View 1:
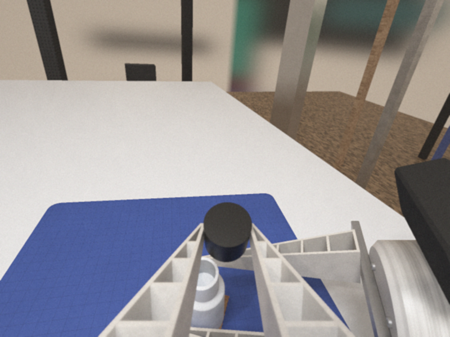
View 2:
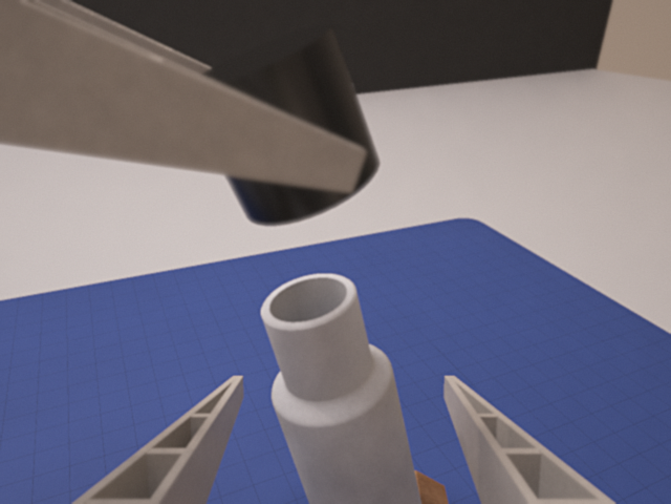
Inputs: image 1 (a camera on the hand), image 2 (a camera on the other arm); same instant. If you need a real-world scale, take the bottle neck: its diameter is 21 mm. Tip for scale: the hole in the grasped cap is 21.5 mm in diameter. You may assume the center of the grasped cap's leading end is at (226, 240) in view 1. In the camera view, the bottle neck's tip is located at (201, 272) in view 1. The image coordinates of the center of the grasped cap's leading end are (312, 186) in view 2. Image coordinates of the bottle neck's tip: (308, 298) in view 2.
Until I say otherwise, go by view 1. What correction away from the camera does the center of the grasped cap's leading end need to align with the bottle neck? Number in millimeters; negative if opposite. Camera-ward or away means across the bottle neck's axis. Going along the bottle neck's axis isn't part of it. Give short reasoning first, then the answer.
View 1: leading end at (226, 240), bottle neck at (201, 272)
View 2: leading end at (312, 186), bottle neck at (308, 298)
Let g be the gap along the axis, d the offset away from view 1's camera, and s the offset to the right in view 1
s ≈ 14.7 mm
In view 1 it looks 14.6 mm out along the axis: 0.43 g + 0.9 d - 0.09 s = 14.6
In view 2 it looks 17.7 mm out along the axis: 0.86 g + 0.06 d - 0.5 s = 17.7
Solving: g = 28.9 mm, d = 3.9 mm
So: -3.9
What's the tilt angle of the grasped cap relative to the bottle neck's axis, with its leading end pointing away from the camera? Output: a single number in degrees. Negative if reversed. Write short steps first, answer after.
If it were straight, the grasped cap would be seen about 31° from end-on
It's seen about 22° from end-on
Its tail end leans 31 - 22 = 9° closer to the camera, so its leading end points farther from the camera
So: 9
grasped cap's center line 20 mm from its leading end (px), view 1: (227, 224)
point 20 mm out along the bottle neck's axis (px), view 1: (200, 256)
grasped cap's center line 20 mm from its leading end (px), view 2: (260, 69)
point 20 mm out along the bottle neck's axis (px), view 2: (283, 214)
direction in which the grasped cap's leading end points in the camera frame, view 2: [0.35, 0.79, 0.50]
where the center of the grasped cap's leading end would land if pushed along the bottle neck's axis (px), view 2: (347, 325)
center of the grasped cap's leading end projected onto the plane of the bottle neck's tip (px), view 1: (225, 265)
